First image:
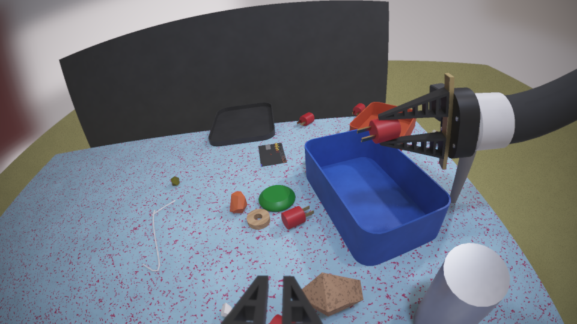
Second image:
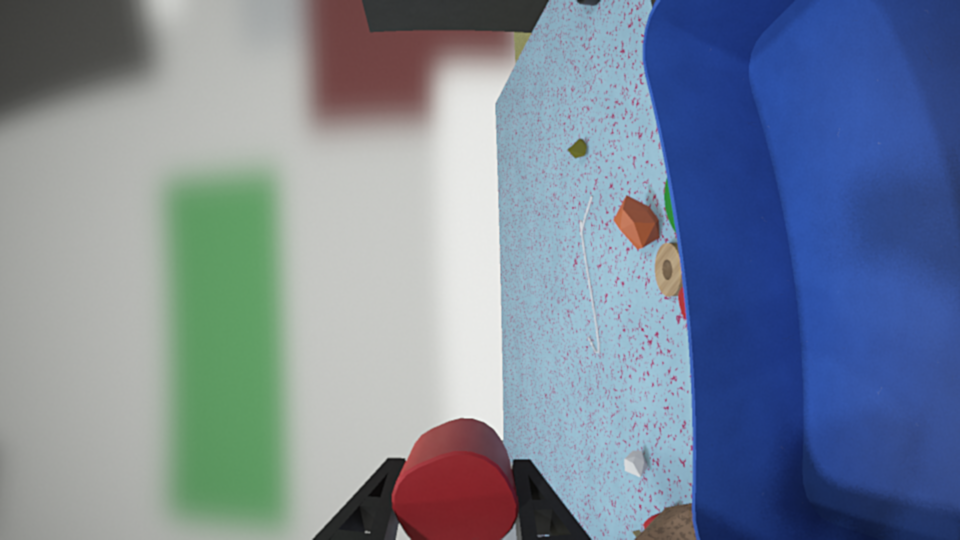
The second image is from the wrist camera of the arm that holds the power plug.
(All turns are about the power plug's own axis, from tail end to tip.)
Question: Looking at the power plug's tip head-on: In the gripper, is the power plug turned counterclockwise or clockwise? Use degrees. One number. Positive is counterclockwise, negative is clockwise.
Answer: -26
